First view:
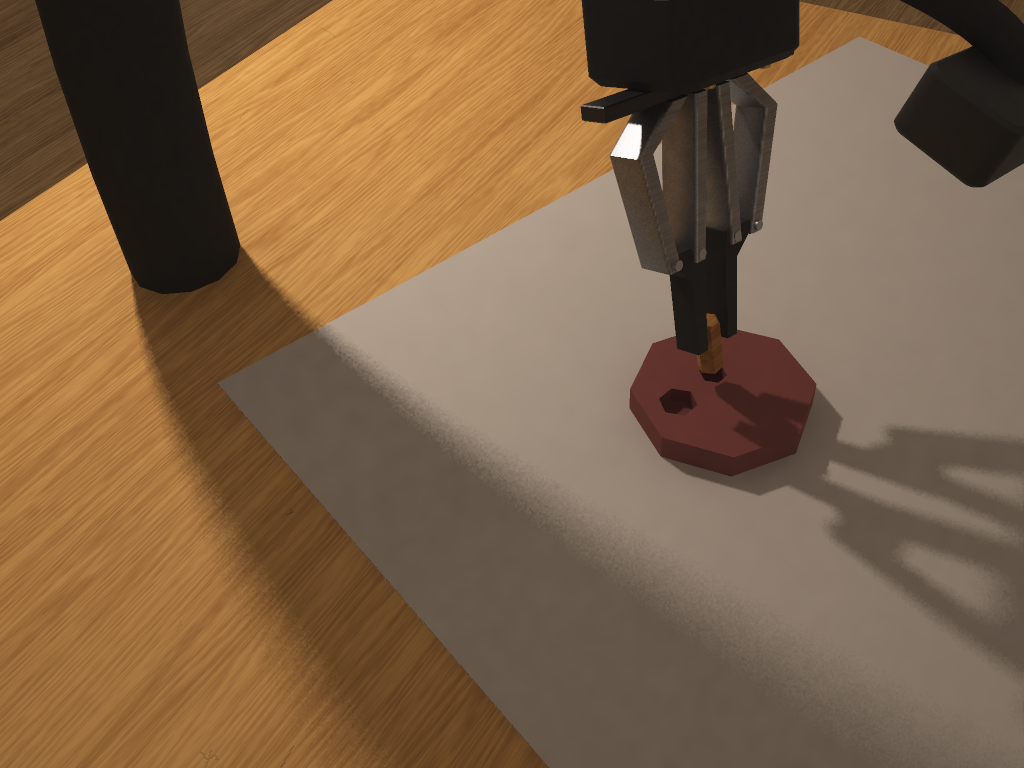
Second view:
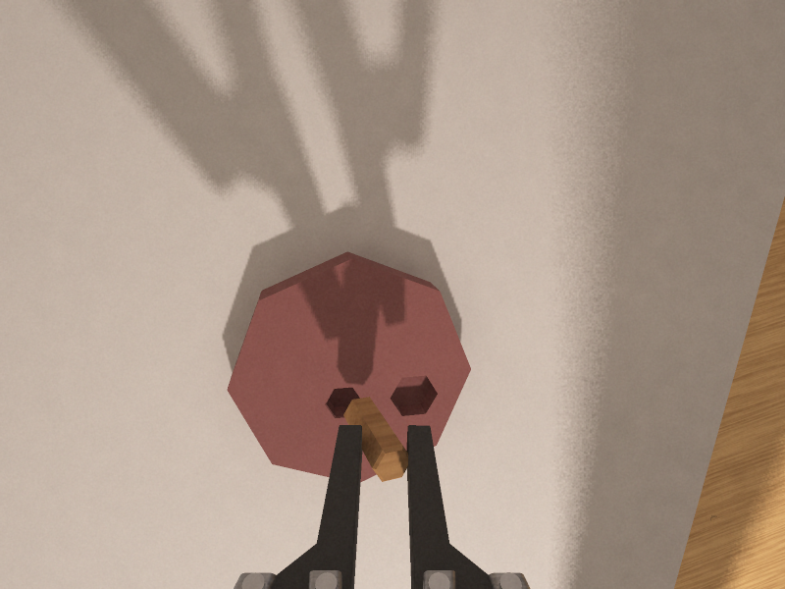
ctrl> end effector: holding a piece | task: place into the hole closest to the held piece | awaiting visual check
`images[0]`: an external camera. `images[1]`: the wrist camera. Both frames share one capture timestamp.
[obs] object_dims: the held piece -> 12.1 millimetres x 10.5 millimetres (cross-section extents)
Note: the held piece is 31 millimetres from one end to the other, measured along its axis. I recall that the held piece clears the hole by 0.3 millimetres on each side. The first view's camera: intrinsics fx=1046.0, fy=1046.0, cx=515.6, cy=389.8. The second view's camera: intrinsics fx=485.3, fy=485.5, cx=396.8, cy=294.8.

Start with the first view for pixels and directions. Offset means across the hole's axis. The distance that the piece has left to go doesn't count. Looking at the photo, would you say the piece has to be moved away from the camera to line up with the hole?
Yes
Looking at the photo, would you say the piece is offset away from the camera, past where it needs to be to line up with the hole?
No
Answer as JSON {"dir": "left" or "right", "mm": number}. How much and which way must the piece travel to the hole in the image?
{"dir": "right", "mm": 1.7}
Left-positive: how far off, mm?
1.7 mm
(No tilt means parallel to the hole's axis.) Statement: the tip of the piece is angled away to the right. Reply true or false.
true
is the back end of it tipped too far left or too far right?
left
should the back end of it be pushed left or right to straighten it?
right
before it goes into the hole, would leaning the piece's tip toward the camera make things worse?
no
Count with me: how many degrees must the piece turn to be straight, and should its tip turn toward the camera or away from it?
8 degrees, toward the camera.
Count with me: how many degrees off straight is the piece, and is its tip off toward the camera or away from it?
8 degrees, away from the camera.
